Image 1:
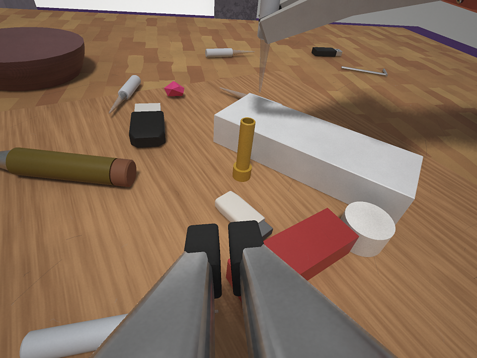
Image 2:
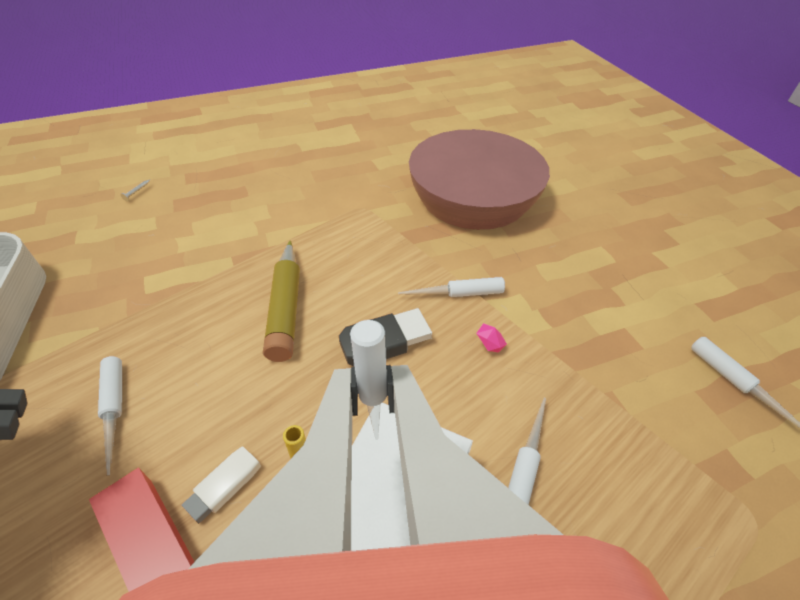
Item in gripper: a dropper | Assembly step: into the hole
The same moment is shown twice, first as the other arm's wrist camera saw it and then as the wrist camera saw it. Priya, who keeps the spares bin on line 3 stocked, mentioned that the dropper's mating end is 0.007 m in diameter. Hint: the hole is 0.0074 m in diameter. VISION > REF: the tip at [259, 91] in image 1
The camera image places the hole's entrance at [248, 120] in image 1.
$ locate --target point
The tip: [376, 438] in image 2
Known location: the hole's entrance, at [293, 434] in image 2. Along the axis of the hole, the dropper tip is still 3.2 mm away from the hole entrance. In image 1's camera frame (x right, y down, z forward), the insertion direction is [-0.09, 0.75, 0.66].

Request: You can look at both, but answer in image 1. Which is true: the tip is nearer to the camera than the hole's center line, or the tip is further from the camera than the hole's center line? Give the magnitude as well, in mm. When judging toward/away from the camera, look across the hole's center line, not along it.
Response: further, 39.0 mm

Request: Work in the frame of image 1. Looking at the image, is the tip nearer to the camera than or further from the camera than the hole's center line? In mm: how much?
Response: further, 39.0 mm

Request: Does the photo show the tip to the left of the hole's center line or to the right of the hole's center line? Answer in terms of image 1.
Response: right

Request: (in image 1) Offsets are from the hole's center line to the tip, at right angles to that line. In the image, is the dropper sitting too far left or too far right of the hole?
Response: Right
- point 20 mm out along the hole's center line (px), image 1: [251, 91]
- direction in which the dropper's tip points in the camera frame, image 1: [-0.06, 0.74, 0.67]
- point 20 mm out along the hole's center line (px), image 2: [286, 413]
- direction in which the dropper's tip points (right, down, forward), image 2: [0.01, 0.69, 0.73]
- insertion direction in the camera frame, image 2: [-0.01, 0.67, 0.74]
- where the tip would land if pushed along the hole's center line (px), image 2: [376, 441]
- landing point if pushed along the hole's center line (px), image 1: [259, 96]
